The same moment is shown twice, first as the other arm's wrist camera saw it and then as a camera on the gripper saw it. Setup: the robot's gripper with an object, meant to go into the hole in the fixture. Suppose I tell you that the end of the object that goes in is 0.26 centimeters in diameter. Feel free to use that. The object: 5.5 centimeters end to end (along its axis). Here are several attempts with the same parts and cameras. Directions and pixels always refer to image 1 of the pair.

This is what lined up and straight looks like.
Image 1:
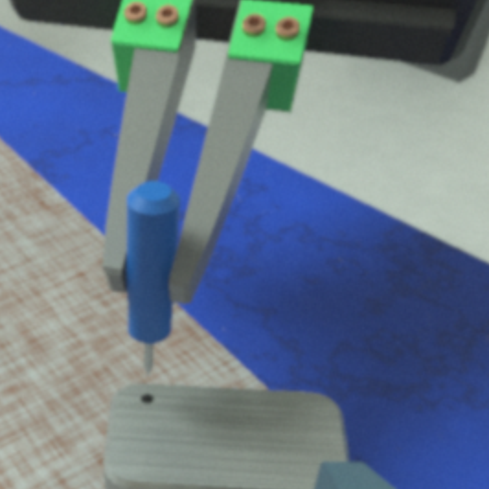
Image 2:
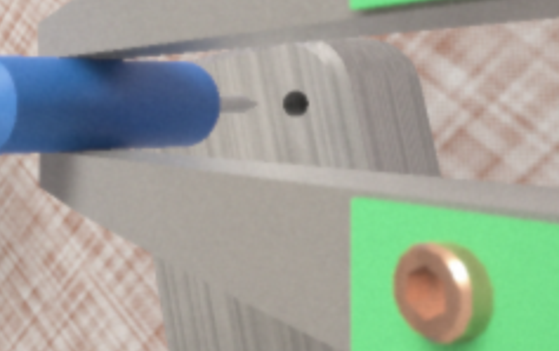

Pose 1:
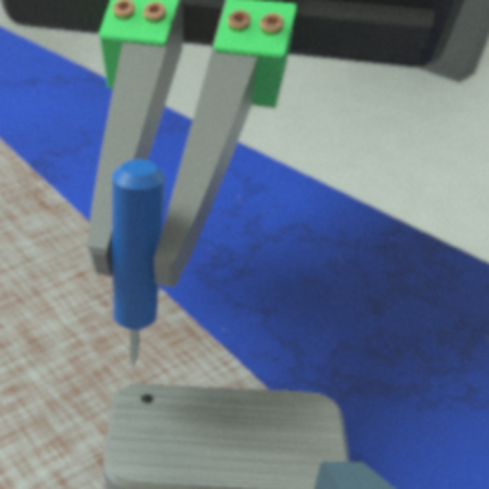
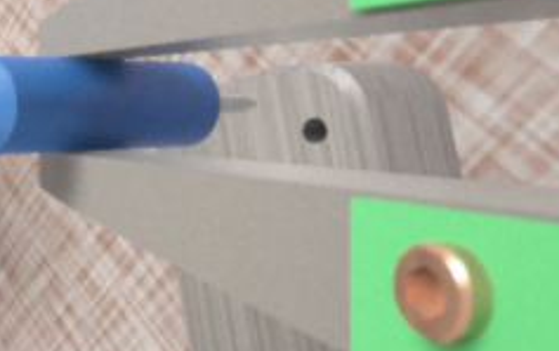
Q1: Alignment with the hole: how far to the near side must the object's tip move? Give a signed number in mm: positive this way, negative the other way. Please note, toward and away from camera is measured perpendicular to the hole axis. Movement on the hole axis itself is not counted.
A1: +1
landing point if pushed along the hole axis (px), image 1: [133, 397]
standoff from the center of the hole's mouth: 13 mm
